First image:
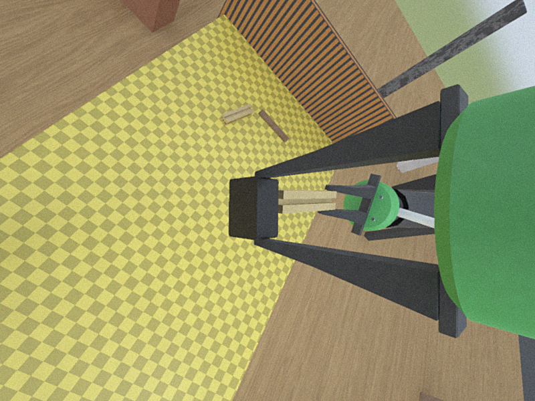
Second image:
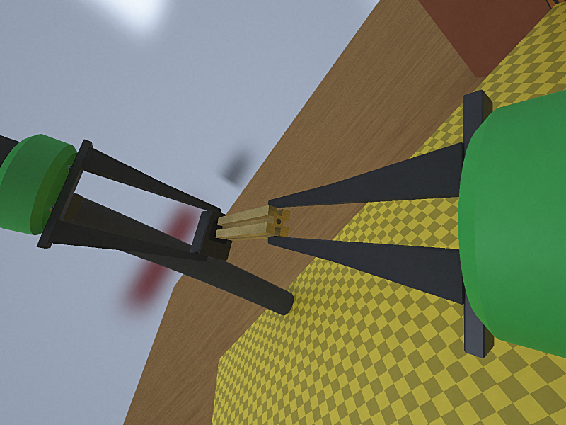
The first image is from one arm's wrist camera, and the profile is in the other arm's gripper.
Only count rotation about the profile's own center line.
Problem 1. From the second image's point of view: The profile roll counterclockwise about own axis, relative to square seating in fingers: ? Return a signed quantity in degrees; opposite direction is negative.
-11.2

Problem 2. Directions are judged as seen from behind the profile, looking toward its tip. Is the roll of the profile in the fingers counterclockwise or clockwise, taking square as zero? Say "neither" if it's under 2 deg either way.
clockwise
